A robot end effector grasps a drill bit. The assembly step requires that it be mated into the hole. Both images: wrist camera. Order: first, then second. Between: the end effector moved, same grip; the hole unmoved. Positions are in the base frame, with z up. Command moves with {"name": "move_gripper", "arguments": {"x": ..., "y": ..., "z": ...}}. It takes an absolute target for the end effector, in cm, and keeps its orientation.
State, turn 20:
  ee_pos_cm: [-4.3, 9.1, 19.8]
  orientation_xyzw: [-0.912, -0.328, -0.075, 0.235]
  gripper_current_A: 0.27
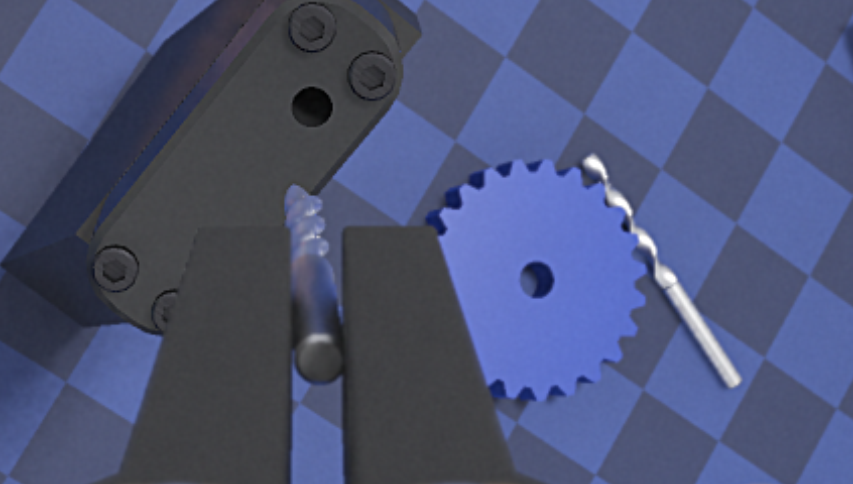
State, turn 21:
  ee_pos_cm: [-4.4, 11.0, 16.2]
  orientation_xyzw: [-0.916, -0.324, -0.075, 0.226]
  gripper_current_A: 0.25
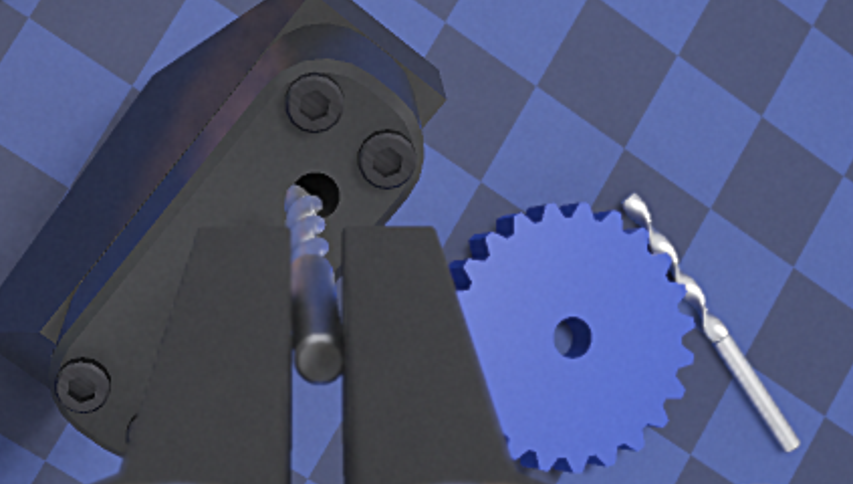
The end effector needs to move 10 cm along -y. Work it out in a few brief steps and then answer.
Now at [-4.4, 11.0, 16.2]
Move by [0.0, -10.0, 0.0]
x: -4.4 + 0.0 = -4.4
y: 11.0 - 10.0 = 1.0
z: 16.2 + 0.0 = 16.2
Final answer: {"name": "move_gripper", "arguments": {"x": -4.4, "y": 1.0, "z": 16.2}}
